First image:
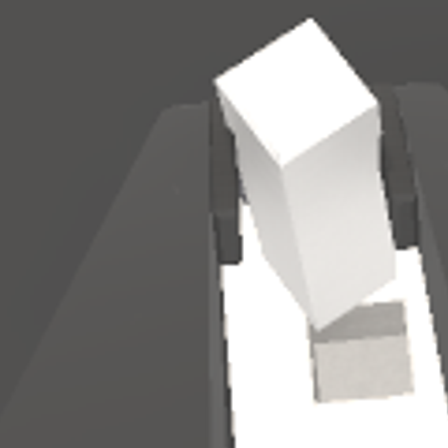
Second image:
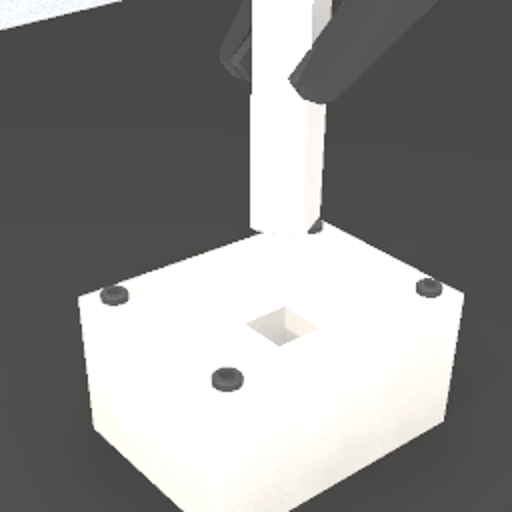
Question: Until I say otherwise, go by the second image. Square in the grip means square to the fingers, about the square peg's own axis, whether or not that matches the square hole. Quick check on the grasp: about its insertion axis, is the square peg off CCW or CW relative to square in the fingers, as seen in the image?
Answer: CCW
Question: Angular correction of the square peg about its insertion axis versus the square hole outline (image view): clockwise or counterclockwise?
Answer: clockwise
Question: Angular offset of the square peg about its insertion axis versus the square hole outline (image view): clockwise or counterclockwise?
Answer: counterclockwise
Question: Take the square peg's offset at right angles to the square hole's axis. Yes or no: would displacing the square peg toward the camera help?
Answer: No
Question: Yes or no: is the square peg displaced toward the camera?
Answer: Yes
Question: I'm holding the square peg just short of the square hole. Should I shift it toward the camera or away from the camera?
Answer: I should shift it away from the camera.
